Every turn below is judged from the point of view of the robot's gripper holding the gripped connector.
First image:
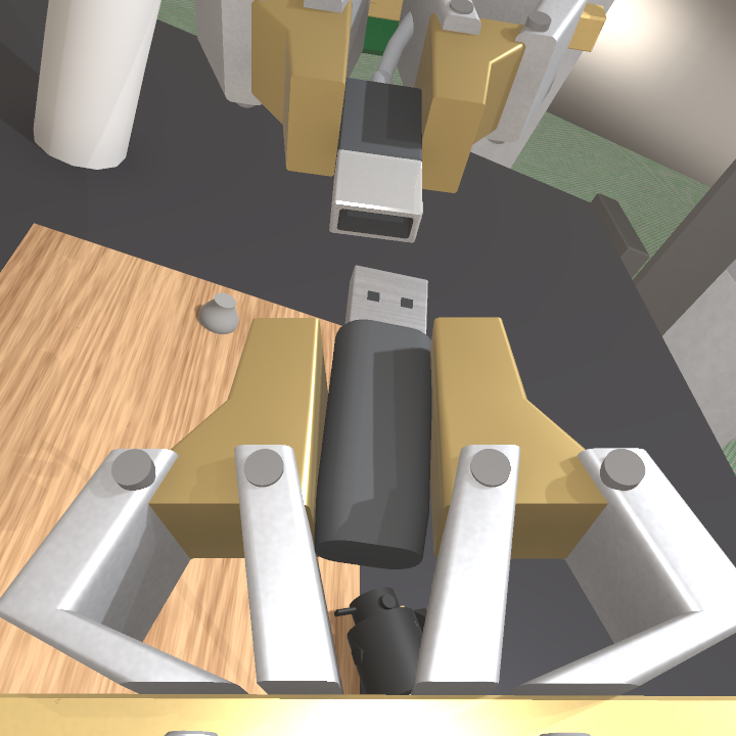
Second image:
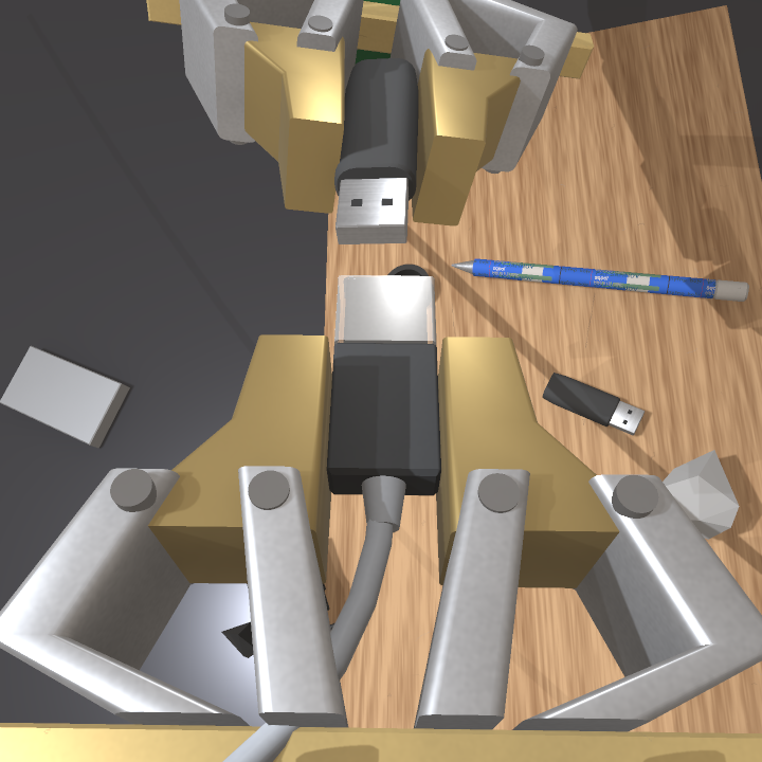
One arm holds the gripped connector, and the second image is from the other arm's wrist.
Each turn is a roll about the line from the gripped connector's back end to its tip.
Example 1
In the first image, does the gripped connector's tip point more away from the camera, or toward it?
away
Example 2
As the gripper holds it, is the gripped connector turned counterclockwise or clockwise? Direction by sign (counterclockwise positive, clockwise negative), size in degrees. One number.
-13
